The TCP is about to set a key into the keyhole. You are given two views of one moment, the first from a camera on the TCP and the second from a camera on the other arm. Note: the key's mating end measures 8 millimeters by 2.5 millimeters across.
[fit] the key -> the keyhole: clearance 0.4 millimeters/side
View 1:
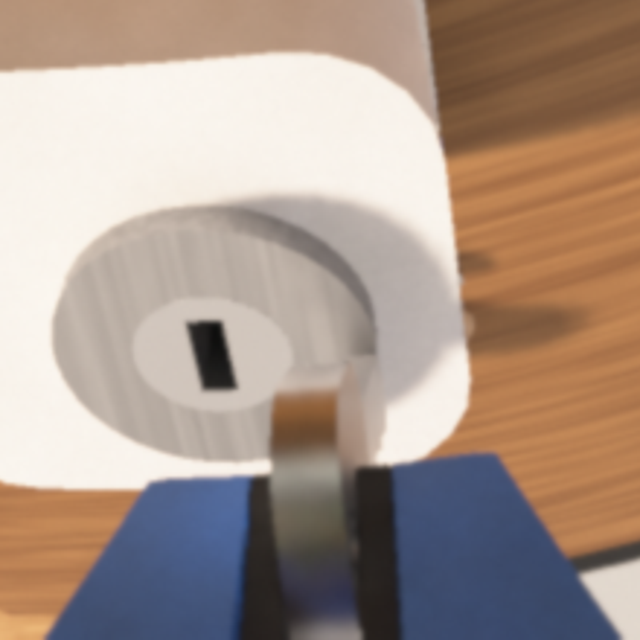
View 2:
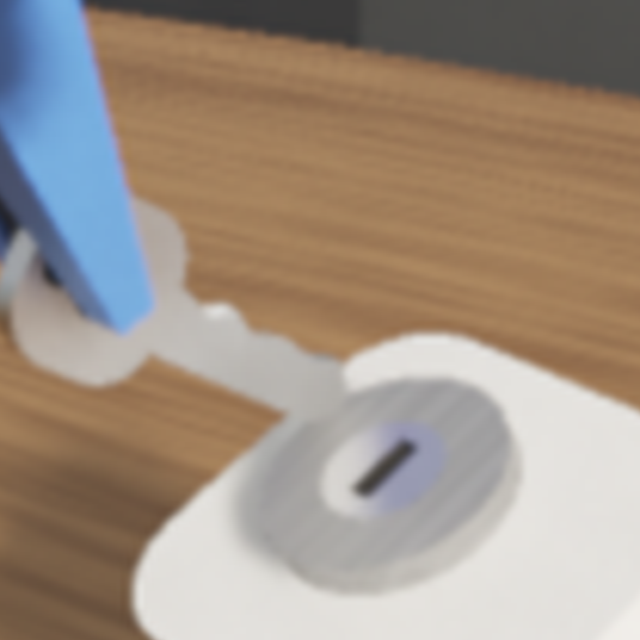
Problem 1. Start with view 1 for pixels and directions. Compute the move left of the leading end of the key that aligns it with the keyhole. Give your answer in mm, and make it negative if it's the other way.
13.9
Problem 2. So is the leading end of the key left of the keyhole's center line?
no
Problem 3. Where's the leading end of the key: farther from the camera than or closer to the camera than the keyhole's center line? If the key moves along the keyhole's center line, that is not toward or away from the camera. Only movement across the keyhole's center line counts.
farther
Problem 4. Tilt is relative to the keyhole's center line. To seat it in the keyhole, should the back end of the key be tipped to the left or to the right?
right
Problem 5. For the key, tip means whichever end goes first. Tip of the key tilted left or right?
Right
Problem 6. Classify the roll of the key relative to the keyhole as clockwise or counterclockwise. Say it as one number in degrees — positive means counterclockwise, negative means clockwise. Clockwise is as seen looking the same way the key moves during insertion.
0.0
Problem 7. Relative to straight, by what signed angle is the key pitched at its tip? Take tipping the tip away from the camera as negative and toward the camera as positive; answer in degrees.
-29.6°
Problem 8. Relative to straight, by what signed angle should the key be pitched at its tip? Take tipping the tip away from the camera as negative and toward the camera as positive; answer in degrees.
+29.6°
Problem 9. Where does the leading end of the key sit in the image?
(370, 390)
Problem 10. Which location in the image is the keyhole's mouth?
(212, 356)
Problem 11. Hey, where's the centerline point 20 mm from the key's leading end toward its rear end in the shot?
(353, 443)
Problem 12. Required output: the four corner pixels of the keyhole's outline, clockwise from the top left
(184, 321), (222, 319), (238, 389), (202, 391)
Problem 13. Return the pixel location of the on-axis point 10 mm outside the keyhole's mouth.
(202, 429)
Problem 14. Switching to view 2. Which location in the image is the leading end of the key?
(337, 394)
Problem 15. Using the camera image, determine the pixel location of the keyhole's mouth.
(384, 468)
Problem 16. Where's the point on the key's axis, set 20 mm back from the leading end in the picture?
(217, 339)
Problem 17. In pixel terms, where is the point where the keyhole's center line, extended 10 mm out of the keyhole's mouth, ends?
(352, 401)
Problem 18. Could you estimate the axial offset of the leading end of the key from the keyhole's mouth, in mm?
0.8
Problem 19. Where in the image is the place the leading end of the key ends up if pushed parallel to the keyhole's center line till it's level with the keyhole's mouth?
(339, 399)
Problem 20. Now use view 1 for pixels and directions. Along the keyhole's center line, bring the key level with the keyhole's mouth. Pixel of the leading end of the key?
(369, 385)
